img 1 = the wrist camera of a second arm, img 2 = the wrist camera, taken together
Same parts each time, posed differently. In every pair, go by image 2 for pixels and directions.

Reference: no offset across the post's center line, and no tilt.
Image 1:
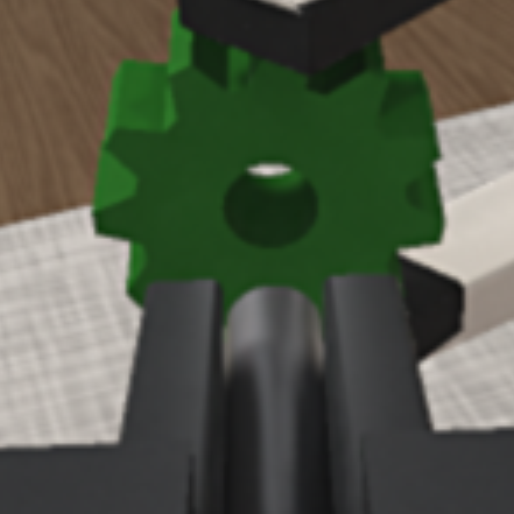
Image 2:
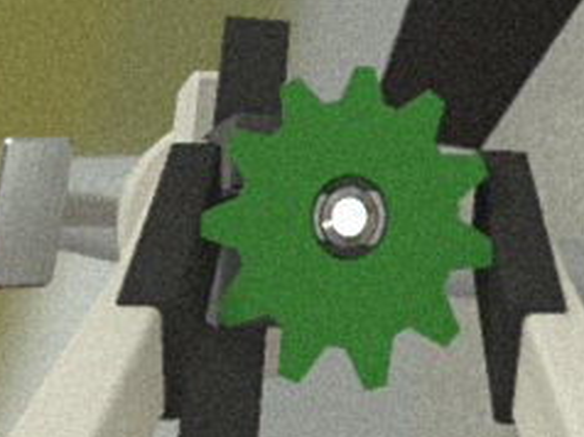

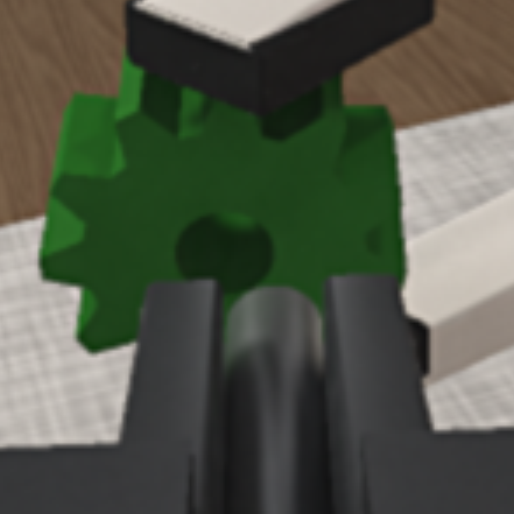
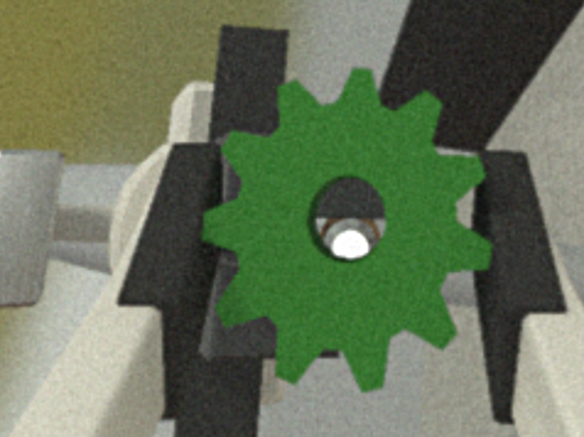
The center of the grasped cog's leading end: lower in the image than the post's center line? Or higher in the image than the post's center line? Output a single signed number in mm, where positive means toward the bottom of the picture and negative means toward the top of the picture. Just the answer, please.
-5.2
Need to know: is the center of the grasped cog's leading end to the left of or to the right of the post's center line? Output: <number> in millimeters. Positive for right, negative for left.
0.1
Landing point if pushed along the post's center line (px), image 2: x=351, y=217

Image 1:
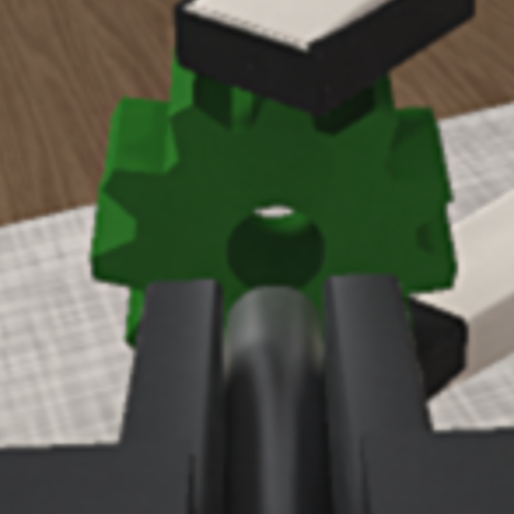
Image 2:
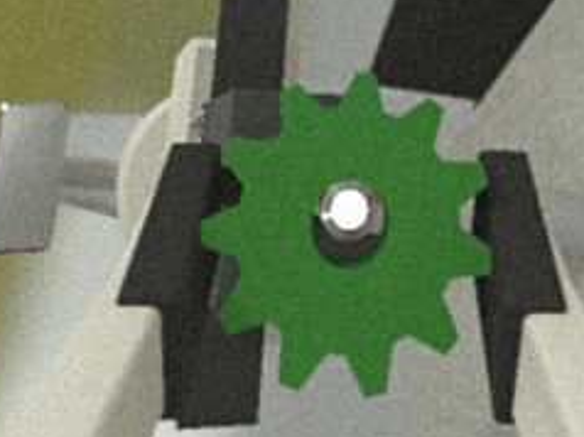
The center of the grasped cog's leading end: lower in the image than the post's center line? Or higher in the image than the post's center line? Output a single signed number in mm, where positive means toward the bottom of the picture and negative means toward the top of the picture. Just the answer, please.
0.4
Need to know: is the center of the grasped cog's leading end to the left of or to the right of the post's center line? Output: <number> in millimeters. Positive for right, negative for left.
-0.1
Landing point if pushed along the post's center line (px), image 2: x=348, y=212

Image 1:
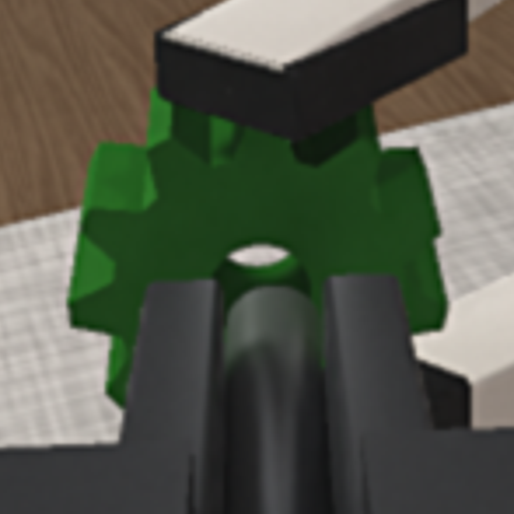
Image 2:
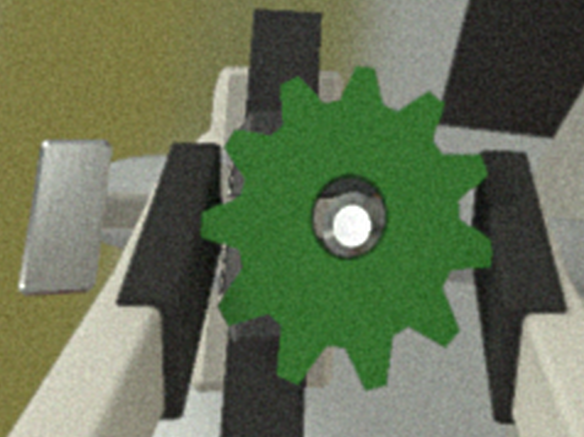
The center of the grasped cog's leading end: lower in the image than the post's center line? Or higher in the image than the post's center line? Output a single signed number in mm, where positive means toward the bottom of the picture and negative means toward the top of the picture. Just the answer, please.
-1.4
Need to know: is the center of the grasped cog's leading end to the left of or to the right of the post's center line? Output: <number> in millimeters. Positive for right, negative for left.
0.0
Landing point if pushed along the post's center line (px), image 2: x=351, y=216

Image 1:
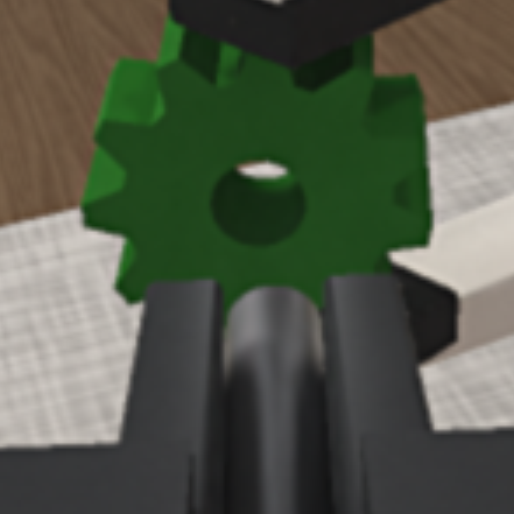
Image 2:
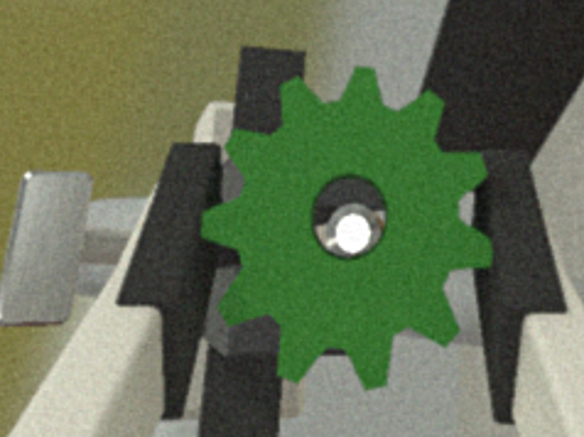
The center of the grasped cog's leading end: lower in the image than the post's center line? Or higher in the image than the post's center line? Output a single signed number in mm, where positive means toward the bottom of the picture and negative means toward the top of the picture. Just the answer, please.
-1.4
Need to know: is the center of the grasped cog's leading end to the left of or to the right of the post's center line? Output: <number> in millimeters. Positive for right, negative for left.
0.1
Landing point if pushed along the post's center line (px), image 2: x=353, y=224

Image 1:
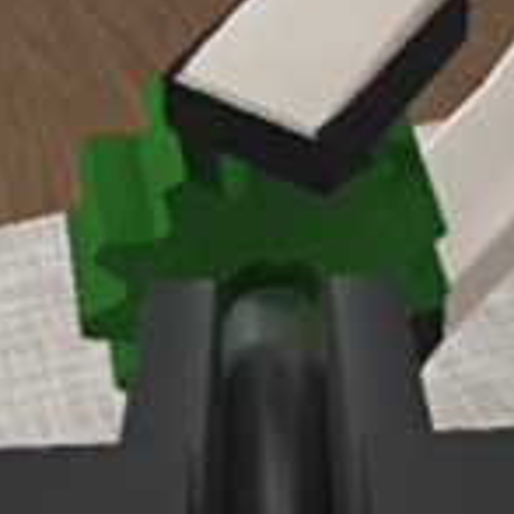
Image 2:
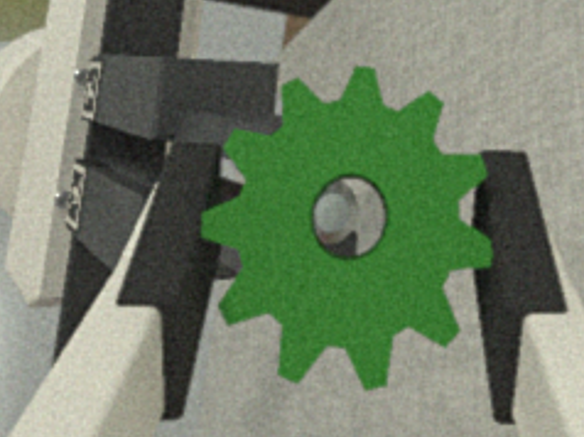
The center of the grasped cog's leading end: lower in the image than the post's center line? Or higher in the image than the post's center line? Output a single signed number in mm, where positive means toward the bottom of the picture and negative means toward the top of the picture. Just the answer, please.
-0.3
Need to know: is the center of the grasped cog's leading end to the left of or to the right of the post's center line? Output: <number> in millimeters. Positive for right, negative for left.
1.5
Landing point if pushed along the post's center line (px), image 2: x=341, y=210
